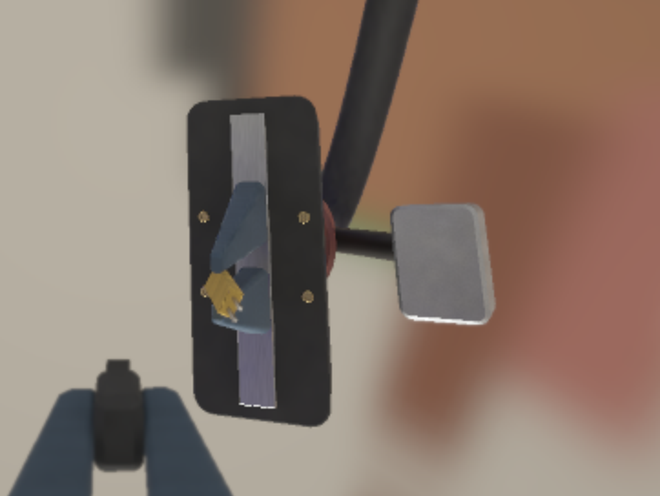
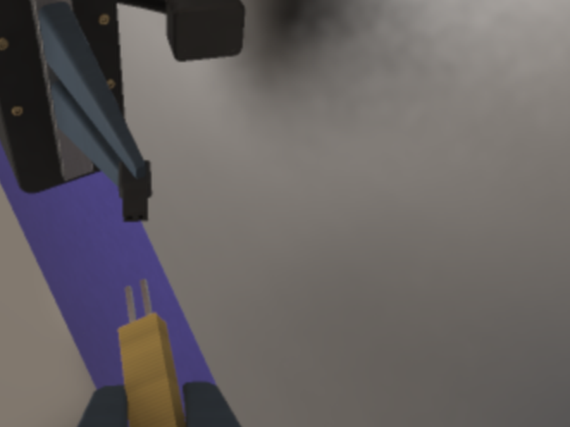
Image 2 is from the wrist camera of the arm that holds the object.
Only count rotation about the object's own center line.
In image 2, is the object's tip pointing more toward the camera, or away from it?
Away
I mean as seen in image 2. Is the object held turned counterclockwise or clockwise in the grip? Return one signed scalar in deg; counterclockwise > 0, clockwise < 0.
26
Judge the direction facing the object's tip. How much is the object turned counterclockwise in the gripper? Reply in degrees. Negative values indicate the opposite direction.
-26
